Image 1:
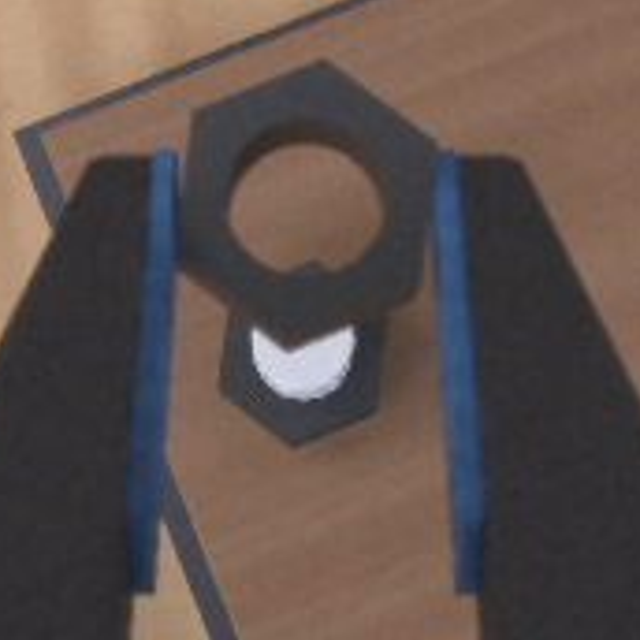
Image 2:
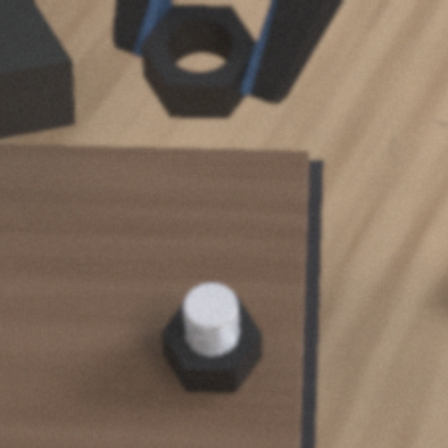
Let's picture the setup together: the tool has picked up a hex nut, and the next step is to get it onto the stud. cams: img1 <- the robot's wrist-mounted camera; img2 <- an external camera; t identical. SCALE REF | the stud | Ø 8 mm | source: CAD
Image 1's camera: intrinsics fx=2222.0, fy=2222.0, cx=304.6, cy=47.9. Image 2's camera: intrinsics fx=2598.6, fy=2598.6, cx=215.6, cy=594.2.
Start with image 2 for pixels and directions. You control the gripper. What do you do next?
It's lined up and straight, so push it straight on.
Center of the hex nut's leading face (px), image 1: (305, 219)
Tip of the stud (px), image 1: (303, 338)
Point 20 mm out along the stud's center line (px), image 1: (304, 301)
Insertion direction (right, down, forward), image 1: [0.00, 0.25, 0.97]
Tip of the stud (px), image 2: (210, 304)
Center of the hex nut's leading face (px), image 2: (201, 79)
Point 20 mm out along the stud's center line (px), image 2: (207, 223)
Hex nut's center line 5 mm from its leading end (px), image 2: (200, 54)
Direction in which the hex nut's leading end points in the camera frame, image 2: [0.02, 0.46, 0.89]
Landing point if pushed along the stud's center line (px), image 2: (210, 304)
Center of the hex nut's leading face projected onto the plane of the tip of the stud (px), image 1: (303, 338)
